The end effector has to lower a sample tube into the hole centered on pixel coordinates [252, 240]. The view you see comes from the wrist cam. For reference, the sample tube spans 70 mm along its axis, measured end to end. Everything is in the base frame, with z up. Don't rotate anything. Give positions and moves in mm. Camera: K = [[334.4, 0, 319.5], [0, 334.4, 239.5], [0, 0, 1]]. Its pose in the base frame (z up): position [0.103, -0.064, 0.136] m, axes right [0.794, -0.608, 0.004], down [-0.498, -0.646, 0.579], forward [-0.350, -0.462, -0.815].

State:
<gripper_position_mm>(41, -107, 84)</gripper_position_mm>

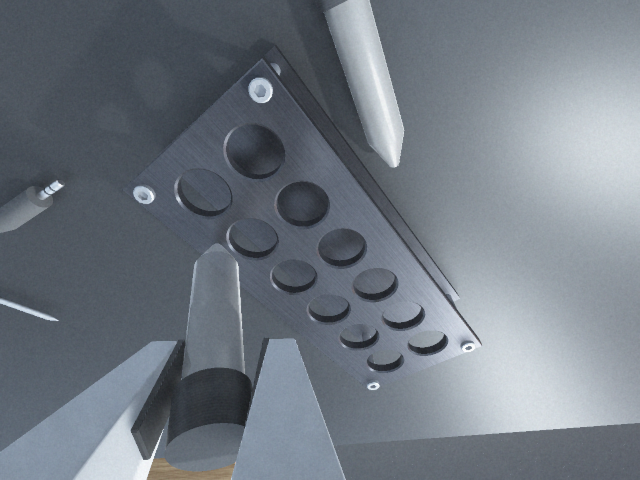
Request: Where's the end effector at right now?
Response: (41, -107, 84)
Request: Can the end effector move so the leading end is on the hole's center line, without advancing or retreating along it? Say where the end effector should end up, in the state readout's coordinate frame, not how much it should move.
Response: (52, -113, 84)
